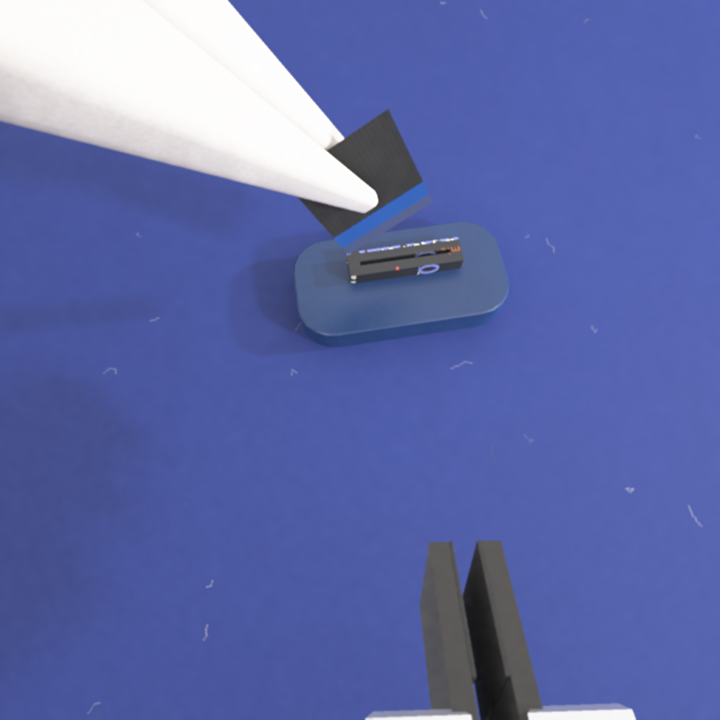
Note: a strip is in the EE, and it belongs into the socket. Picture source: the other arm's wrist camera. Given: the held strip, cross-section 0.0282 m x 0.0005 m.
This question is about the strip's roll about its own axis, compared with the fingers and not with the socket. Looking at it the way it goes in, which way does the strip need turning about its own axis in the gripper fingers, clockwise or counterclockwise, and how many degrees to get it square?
13° clockwise
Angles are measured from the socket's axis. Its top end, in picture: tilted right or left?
left
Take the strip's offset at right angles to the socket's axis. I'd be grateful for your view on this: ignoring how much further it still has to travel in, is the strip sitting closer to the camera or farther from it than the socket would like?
closer
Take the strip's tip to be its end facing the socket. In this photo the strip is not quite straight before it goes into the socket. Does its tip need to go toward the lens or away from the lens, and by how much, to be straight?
Toward the lens, 7°
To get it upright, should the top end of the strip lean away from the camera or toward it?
away
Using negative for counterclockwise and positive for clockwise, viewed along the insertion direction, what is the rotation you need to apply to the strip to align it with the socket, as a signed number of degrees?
+14°
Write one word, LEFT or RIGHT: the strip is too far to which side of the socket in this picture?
LEFT
